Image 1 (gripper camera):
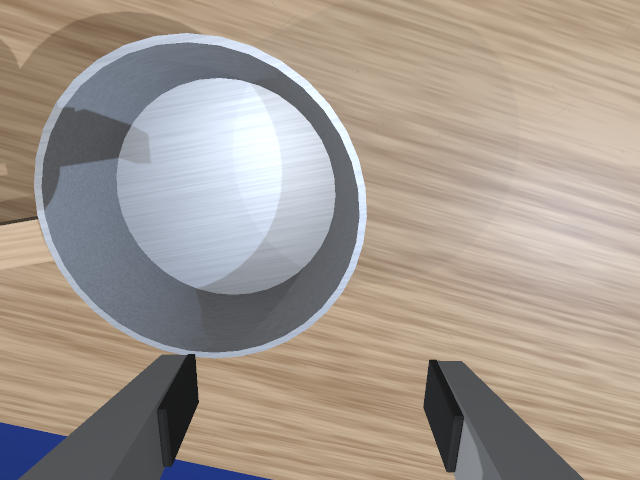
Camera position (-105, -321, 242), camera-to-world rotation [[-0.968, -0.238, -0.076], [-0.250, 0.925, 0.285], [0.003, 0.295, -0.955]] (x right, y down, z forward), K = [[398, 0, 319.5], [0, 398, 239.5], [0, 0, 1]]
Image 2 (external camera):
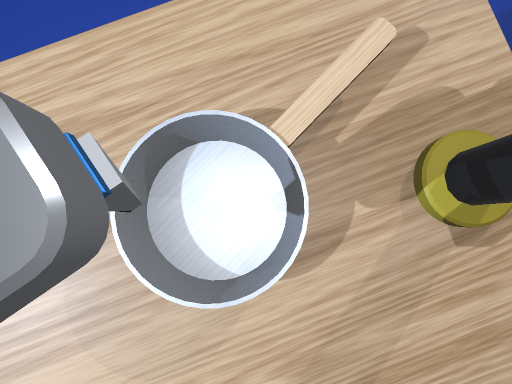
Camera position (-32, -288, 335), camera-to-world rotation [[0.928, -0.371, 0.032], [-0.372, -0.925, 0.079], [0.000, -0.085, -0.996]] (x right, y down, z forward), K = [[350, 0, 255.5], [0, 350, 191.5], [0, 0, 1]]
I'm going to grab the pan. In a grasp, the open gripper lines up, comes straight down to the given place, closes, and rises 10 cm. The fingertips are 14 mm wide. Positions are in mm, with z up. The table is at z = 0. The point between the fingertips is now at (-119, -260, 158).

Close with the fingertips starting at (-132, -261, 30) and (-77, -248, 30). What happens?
A finger hits the pan on the way in.
